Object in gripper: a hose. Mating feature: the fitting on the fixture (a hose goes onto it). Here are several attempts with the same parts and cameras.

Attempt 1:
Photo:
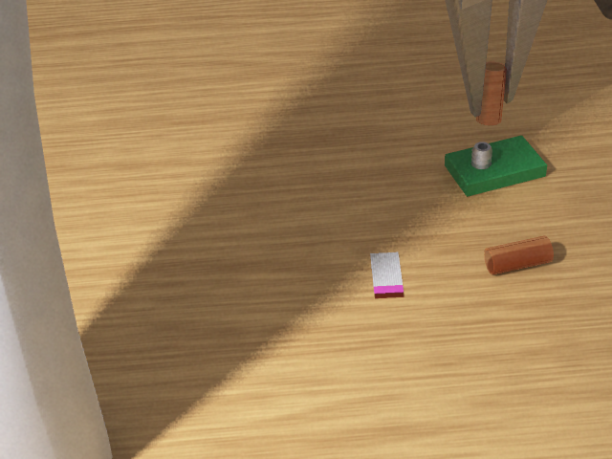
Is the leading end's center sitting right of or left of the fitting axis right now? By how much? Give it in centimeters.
0.2 cm right
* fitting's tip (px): (482, 146)

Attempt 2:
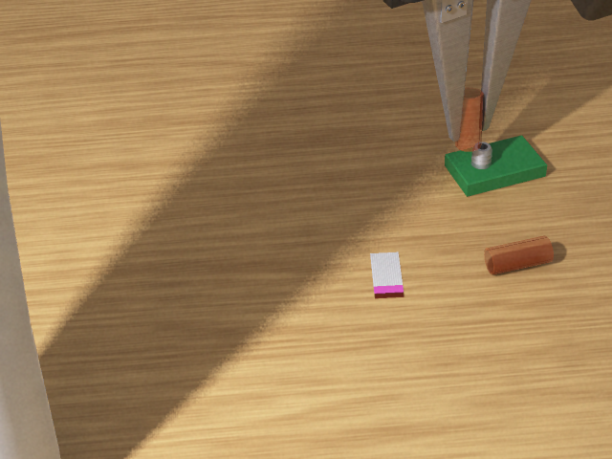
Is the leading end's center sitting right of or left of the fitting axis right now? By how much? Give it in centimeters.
0.9 cm left
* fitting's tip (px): (482, 146)

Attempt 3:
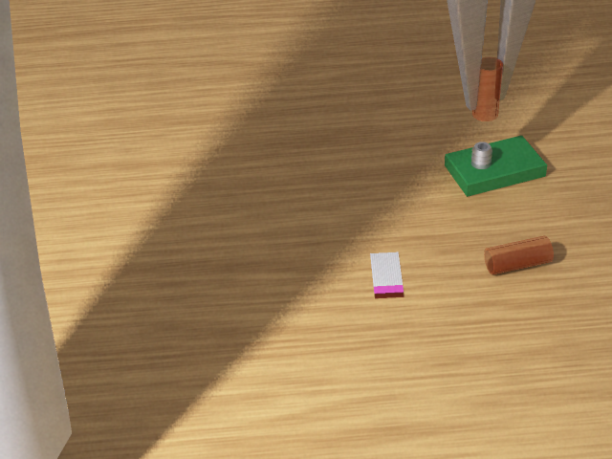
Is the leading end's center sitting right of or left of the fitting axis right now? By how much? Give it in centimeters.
0.0 cm
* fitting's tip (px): (482, 146)

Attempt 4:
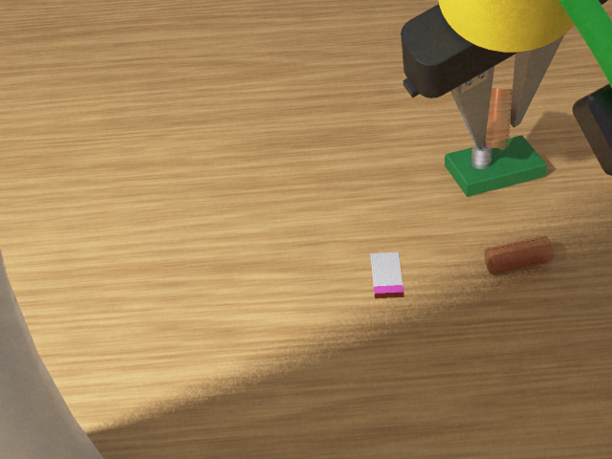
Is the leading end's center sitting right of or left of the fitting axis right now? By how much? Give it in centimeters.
0.8 cm right
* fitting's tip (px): (482, 146)

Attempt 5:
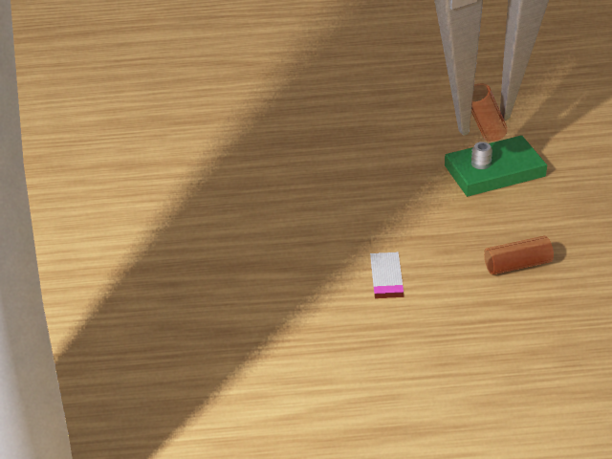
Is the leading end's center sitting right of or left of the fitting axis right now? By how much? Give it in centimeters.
0.7 cm right
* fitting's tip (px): (482, 146)
